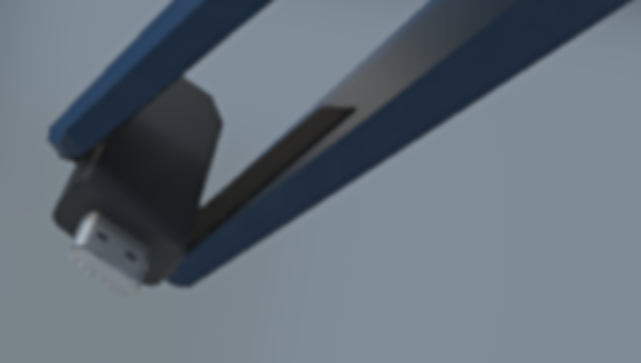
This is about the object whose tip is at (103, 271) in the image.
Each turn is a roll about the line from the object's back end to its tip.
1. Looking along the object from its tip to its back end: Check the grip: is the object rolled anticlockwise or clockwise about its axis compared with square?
Anticlockwise

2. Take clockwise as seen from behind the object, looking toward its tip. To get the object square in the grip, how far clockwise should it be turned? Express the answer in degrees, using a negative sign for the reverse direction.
-17
